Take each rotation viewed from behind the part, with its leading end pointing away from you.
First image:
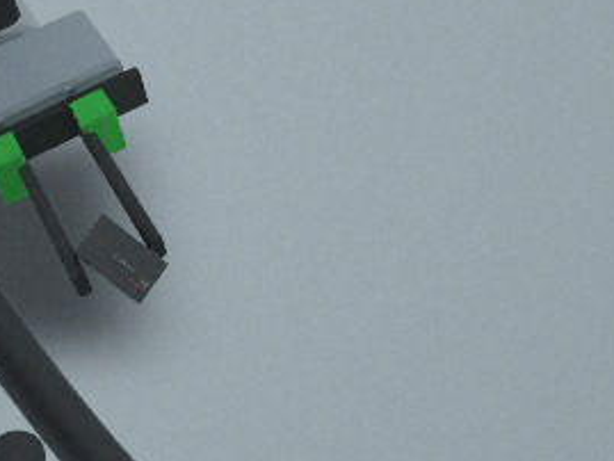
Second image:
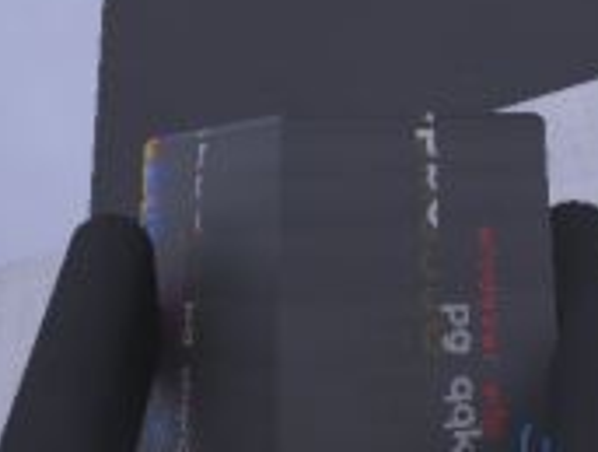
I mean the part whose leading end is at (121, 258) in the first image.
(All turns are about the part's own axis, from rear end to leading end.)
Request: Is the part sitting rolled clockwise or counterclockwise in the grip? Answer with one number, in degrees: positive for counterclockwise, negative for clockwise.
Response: -27
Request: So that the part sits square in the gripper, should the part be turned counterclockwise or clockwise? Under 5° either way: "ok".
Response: counterclockwise
